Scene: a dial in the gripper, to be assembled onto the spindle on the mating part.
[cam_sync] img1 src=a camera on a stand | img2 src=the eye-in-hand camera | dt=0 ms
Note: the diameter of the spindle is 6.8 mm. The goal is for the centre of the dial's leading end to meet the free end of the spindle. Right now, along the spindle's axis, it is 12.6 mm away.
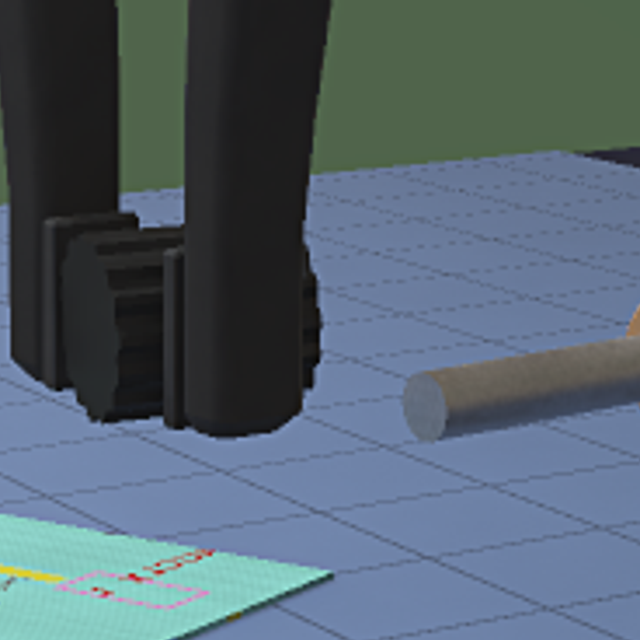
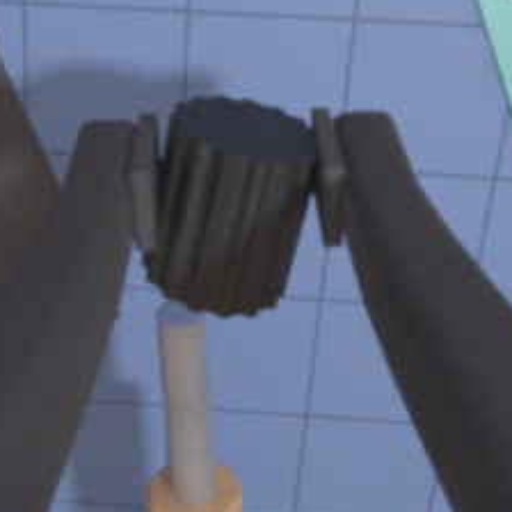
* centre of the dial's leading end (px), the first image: [287, 309]
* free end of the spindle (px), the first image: [424, 407]
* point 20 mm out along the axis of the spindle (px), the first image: [256, 437]
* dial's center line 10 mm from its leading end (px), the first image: [188, 319]
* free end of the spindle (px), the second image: [180, 312]
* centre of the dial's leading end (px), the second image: [212, 274]
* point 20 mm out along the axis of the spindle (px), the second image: [170, 182]
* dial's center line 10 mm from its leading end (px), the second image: [229, 202]
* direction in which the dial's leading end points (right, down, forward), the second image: [-0.18, 0.90, 0.39]
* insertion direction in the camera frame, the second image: [0.08, 0.92, 0.39]
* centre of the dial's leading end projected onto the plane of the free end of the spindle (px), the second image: [217, 359]
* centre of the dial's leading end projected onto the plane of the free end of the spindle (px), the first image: [391, 293]
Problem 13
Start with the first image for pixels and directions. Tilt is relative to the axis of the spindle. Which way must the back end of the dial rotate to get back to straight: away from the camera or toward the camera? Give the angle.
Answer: Toward the camera, 14°
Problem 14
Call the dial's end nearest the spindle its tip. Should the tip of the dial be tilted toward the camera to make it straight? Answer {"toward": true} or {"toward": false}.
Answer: {"toward": false}
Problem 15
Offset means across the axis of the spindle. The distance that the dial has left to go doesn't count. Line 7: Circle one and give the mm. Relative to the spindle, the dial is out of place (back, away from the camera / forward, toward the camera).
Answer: Back, away from the camera, 2.2 mm
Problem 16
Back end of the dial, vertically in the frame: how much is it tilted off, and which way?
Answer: 3°, up
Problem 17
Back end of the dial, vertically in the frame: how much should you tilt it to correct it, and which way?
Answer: 3°, down
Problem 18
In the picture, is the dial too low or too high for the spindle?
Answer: It's too high in the picture.
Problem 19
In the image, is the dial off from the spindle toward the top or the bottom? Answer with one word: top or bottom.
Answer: top
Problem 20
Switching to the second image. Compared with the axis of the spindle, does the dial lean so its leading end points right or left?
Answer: left
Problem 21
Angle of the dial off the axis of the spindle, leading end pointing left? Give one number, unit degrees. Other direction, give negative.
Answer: 14
